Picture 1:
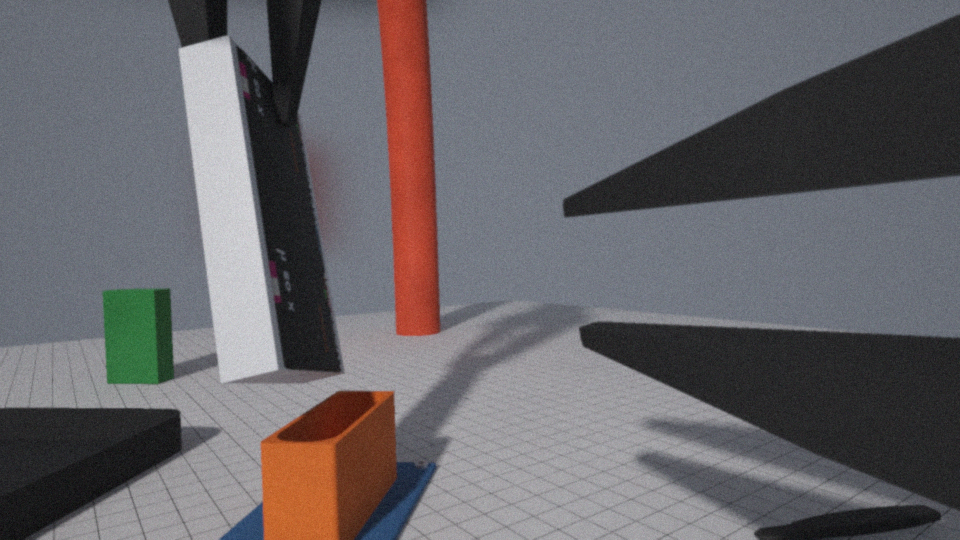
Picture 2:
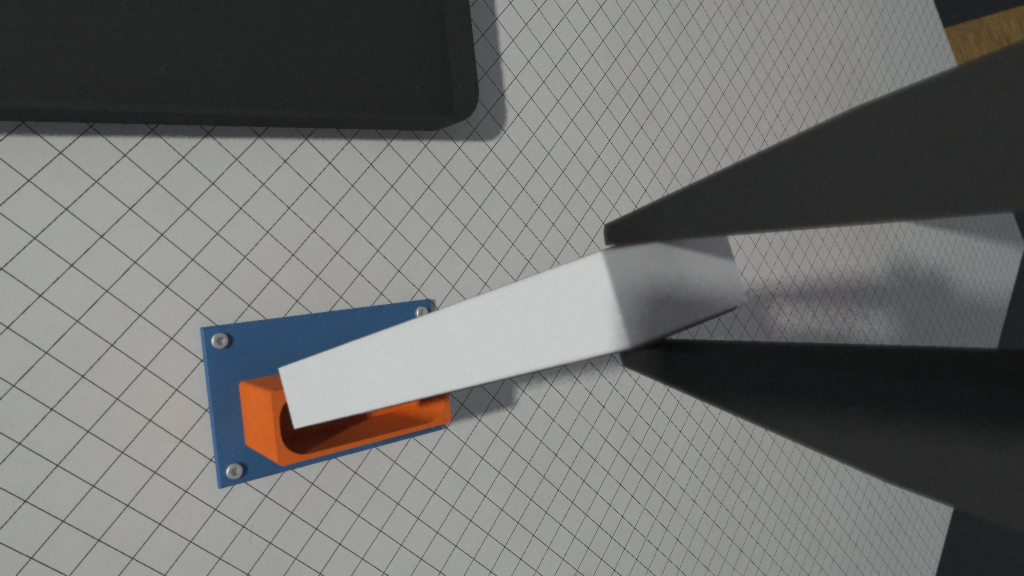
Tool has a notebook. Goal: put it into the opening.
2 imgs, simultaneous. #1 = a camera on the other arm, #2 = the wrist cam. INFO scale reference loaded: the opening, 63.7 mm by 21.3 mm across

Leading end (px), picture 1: (292, 377)
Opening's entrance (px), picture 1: (336, 413)
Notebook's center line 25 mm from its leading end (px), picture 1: (282, 310)
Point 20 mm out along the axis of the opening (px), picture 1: (335, 359)
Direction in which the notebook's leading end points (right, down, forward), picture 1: [0.22, 0.95, -0.21]
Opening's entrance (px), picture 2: (368, 408)
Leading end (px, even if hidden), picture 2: (369, 375)
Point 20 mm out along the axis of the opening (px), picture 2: (395, 416)
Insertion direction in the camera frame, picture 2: [-0.61, 0.01, 0.79]
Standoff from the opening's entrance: 14 mm
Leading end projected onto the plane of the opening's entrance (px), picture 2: (351, 371)
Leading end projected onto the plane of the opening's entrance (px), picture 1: (293, 416)
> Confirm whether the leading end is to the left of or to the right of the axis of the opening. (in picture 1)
Left
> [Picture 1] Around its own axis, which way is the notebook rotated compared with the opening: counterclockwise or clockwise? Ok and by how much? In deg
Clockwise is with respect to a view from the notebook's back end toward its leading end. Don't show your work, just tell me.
3 deg counterclockwise
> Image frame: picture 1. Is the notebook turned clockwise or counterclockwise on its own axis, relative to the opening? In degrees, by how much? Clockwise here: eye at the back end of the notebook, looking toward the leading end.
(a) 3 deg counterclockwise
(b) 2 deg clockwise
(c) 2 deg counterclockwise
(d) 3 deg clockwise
a
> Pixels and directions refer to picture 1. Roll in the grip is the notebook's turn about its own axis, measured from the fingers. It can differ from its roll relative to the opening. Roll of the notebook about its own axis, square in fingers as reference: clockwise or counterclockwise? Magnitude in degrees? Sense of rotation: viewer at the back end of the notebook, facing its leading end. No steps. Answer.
3 deg clockwise
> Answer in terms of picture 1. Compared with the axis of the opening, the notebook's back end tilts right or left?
Left
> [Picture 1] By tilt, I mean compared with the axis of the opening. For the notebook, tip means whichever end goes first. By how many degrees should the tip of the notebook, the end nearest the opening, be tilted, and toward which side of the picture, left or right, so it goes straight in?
7° to the left
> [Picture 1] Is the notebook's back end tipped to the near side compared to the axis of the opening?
No
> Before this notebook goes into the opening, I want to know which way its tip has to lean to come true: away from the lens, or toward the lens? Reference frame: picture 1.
Away from the lens
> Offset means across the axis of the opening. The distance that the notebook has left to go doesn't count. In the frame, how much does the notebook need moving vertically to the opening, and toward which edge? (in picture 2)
11 mm, toward the bottom edge
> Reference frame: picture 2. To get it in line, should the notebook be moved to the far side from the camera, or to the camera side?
To the far side from the camera, 10 mm.
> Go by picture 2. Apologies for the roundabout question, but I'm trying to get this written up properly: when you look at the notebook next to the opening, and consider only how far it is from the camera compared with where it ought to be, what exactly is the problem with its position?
It's too close to the camera
